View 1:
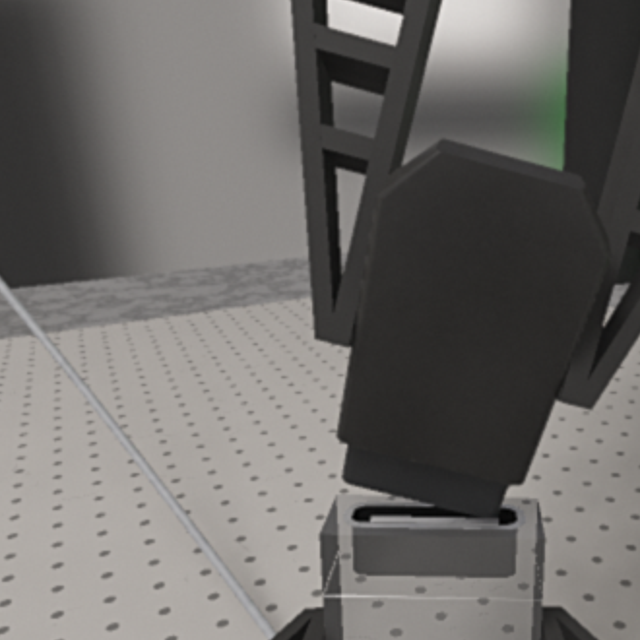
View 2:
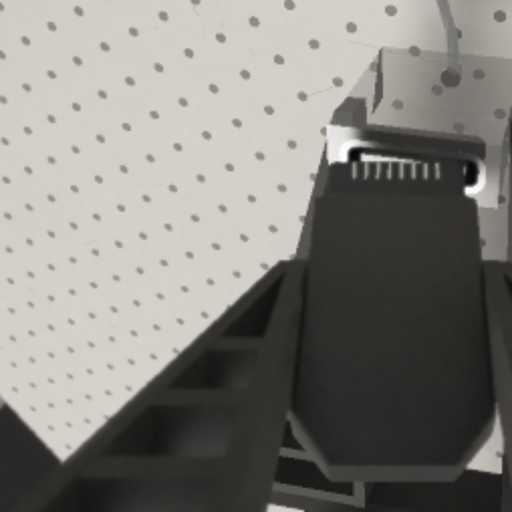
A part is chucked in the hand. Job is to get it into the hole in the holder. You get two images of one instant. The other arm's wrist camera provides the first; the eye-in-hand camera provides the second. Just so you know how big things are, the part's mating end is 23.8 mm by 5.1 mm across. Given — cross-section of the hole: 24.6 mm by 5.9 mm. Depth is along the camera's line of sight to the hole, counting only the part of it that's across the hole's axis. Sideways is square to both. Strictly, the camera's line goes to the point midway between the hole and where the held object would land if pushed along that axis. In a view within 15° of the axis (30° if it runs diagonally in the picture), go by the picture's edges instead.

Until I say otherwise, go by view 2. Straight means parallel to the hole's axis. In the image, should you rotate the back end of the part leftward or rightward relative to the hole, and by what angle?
Leftward, 18°

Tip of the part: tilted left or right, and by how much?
Left by 18°

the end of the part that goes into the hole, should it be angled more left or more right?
right

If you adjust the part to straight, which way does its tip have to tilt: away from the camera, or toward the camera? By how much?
Away from the camera, 12 degrees

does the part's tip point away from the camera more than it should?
no

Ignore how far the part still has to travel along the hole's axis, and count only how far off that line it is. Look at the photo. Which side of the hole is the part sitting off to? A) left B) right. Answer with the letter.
A

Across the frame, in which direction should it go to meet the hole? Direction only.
right

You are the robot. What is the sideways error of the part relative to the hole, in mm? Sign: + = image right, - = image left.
-2.3 mm

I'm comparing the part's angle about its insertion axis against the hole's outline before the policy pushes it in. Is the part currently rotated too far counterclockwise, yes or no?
No.

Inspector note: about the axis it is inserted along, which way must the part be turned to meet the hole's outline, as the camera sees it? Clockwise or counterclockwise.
counterclockwise

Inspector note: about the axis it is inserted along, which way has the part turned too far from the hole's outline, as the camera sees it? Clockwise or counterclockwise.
clockwise
